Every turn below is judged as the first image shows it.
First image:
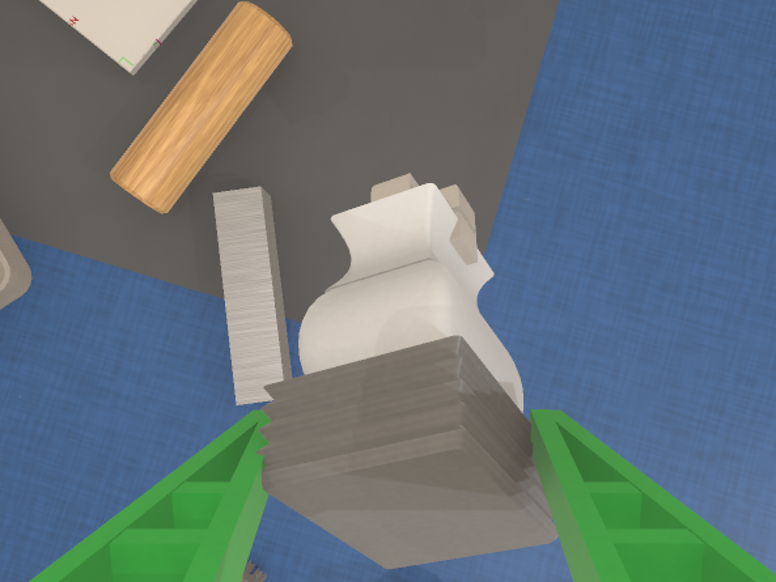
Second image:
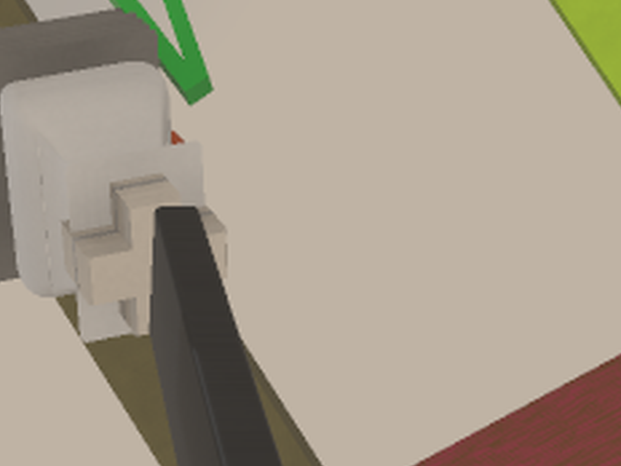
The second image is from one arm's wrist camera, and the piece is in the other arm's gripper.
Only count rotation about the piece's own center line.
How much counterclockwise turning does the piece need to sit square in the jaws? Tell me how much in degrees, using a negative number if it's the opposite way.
-26
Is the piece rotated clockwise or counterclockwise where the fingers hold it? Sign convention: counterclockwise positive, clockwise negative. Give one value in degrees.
26
